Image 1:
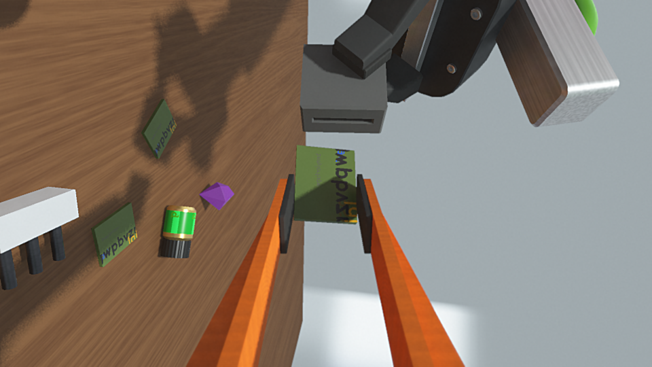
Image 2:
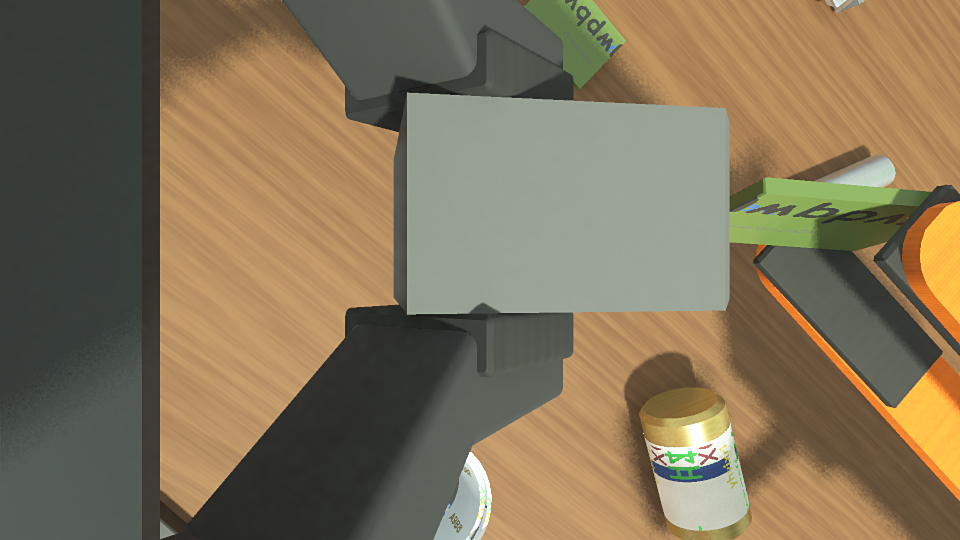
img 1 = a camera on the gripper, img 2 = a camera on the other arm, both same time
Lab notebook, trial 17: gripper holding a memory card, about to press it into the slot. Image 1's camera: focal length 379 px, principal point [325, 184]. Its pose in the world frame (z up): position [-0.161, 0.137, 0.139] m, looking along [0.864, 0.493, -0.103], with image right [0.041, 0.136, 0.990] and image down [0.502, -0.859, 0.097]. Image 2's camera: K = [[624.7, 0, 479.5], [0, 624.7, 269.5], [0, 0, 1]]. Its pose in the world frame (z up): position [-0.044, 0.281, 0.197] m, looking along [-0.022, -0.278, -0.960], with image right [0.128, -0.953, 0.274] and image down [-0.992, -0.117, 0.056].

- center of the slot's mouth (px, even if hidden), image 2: [656, 227]

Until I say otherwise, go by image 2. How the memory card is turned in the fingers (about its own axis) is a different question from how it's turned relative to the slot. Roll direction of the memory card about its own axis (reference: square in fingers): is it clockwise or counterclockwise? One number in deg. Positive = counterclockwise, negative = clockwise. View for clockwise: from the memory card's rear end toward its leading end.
-10
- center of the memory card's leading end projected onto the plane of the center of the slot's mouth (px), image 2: [633, 210]
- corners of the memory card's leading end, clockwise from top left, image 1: [296, 144], [354, 150], [353, 152], [296, 147]

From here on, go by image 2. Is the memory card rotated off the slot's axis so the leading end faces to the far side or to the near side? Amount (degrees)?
far side, 2°

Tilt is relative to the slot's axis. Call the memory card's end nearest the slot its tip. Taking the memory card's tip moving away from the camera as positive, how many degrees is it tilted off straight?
2°
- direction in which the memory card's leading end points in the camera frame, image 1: [0.00, -0.90, 0.45]
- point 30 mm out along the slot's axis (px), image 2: [865, 230]

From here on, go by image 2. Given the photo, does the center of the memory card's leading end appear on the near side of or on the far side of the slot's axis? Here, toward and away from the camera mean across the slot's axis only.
far side

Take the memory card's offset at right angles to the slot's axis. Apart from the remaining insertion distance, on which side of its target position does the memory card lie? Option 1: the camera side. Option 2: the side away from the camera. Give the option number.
2
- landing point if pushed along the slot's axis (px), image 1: [326, 124]
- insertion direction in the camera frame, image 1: [0.03, -0.92, 0.39]
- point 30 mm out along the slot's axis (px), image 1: [342, 187]
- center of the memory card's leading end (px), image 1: [325, 148]
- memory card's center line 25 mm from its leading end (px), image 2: [873, 224]

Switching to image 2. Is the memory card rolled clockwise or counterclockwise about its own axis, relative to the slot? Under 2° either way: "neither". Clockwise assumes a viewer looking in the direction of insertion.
clockwise
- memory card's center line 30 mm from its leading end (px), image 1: [325, 216]
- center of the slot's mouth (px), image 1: [342, 120]
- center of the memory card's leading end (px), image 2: [713, 211]

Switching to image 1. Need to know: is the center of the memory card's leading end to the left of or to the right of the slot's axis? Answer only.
left

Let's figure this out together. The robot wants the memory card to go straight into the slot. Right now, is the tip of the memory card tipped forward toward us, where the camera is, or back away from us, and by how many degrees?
Back away from us, 3 degrees.

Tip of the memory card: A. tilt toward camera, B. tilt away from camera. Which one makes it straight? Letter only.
A
